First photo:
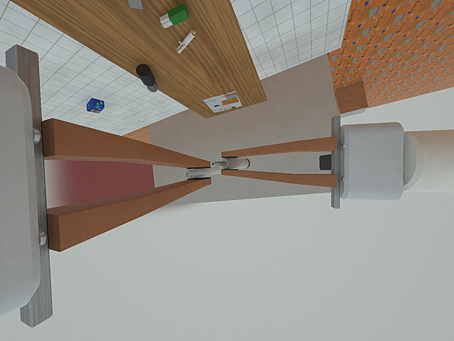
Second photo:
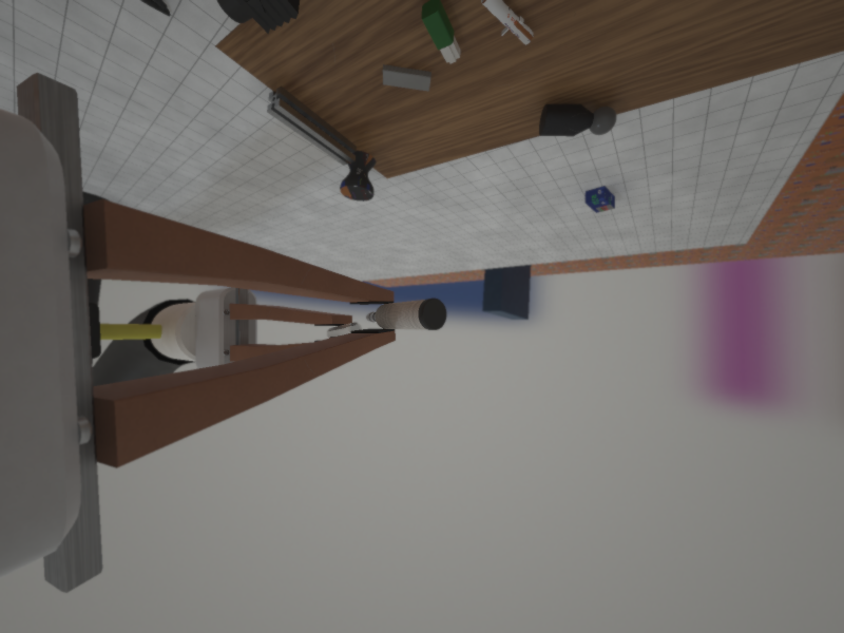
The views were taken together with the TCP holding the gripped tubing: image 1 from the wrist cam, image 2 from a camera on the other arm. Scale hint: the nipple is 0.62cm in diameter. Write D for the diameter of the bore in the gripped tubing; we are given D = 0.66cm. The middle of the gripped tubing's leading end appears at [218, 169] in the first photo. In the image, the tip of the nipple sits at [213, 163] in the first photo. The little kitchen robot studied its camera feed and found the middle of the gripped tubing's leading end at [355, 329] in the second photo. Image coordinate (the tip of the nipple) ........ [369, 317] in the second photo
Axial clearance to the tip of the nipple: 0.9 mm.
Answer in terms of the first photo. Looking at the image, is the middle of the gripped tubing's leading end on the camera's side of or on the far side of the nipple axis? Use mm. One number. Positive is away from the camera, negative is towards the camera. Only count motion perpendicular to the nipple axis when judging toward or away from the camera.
-9.4

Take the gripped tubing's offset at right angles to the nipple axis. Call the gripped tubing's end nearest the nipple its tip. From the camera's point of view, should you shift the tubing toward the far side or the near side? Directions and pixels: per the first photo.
The far side

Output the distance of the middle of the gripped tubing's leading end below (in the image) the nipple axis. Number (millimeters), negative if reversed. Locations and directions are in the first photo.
7.1

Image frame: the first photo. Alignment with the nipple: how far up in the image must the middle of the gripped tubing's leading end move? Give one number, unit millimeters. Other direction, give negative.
7.1
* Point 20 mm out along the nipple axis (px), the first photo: [199, 164]
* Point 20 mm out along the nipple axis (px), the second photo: [356, 317]
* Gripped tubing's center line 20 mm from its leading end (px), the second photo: [343, 331]
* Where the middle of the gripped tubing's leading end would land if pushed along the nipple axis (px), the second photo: [355, 329]
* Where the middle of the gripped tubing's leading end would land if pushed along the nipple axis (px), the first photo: [218, 169]
